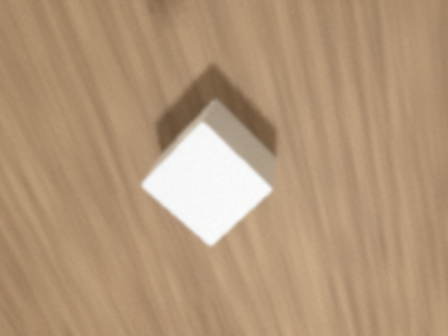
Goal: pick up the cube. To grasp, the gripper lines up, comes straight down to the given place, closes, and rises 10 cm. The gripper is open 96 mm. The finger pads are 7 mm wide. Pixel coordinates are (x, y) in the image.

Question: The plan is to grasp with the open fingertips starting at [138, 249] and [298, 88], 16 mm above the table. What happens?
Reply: It's held firmly, and lifts cleanly.
